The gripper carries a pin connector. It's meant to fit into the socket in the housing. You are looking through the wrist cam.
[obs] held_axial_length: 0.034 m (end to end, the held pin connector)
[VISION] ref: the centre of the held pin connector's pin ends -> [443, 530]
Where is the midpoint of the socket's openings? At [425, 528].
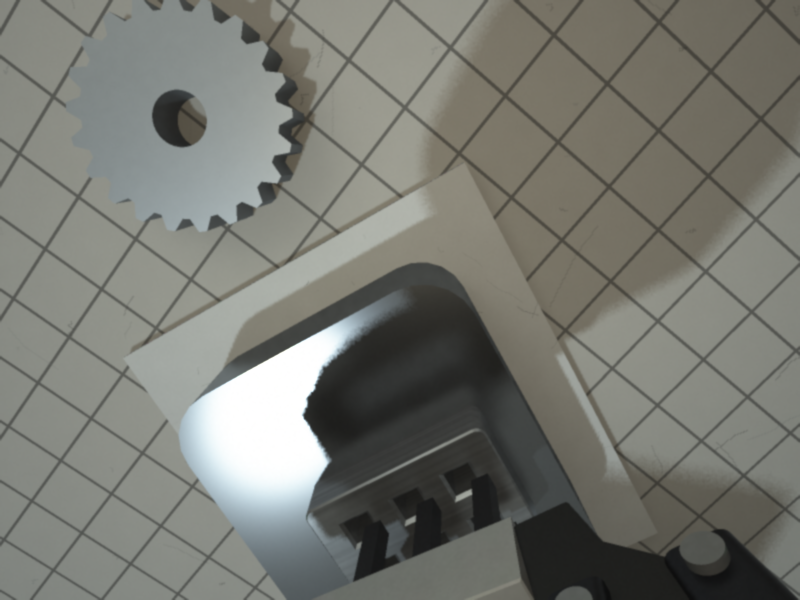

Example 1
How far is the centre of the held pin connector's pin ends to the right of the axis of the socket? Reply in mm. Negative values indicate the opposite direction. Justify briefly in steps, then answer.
Leading end at [443, 530], socket at [425, 528]
Gap along the axis ≈ 4.9 mm
Pushed straight in, it lands at [442, 515]
Its miss has a component of 17.9 px to the right
Scale that way ≈ 4.78 px/mm
Offset = 17.9 / 4.78 = 3.7 mm
Answer: 3.7
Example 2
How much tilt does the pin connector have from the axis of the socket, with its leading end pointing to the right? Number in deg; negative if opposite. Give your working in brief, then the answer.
Leading end at [443, 530]
10 mm back along its center line: [443, 567]
If it were straight, that would be at [446, 566]
The difference has a component of 3.7 px to the left
At about 5.48 px/mm, that's 3.7 / 5.48 = 0.7 mm
Its back end leans asin(0.7 / 10) = 4° that way, so its leading end points to the right
Answer: 4
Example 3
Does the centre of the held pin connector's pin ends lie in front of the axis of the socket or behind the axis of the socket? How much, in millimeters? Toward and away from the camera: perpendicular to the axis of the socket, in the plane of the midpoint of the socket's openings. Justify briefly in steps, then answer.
Leading end at [443, 530], socket at [425, 528]
Gap along the axis ≈ 4.9 mm
Pushed straight in, it lands at [442, 515]
Its miss has a component of 11.8 px toward the viewer
Scale that way ≈ 4.15 px/mm
Offset = 11.8 / 4.15 = 2.8 mm
Answer: In front, 2.8 mm
